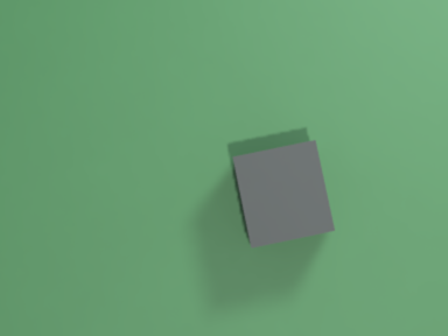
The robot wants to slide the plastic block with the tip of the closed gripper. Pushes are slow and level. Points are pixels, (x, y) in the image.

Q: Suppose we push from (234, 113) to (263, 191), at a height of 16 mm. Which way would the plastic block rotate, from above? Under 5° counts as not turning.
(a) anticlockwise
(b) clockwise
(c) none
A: a
